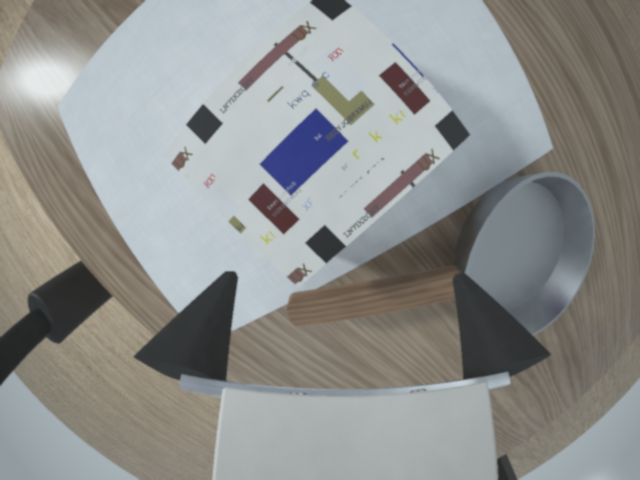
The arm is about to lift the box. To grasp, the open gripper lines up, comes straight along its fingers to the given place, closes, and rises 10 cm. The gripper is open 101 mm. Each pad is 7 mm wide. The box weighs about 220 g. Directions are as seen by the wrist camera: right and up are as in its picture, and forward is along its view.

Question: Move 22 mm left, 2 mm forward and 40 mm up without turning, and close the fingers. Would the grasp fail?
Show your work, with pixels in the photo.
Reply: Open fingertips: [196, 189] and [408, 189]
Their height above the table: 77 mm
Way in: clear.
Between the pads: nothing. They close 9 mm short of it.
Answer: Yes

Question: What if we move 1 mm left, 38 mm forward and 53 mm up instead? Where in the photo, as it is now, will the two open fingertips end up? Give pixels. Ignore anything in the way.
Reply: [255, 177] and [421, 180]

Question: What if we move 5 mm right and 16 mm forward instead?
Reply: [254, 271] and [448, 272]

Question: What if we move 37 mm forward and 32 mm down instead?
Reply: [257, 319] and [423, 321]

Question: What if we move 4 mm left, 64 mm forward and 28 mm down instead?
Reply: [260, 302] and [405, 304]

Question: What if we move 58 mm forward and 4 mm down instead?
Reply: [263, 270] and [414, 272]

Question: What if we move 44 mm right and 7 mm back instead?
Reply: [335, 278] and [529, 274]

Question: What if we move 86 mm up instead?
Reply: [244, 98] and [444, 104]

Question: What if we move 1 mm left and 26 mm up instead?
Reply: [233, 218] and [451, 222]
